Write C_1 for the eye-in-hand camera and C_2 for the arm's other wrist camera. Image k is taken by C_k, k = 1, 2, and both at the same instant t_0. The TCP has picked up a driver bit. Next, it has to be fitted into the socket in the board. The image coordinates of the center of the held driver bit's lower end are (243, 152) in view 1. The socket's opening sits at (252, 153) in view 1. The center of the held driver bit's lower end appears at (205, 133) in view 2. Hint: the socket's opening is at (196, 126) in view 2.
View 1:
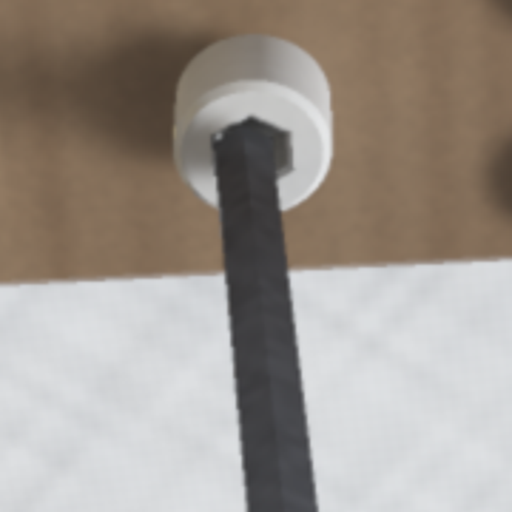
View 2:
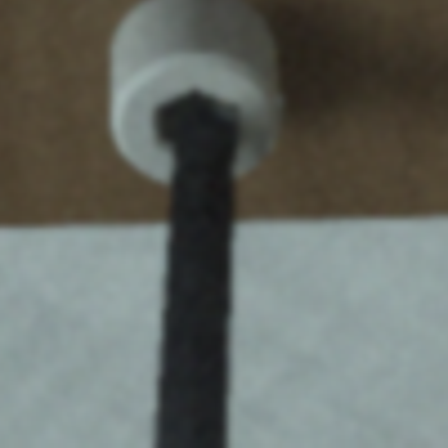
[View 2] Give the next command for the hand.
Tilt the driver bit's rear end 4° right, pivoting on its leading end. Then push it straight in.
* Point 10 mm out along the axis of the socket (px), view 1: (250, 263)
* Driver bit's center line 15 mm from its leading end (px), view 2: (193, 390)
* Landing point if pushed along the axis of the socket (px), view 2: (205, 129)
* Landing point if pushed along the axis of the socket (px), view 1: (243, 149)
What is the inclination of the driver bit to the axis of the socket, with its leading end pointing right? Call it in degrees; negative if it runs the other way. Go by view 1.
-4
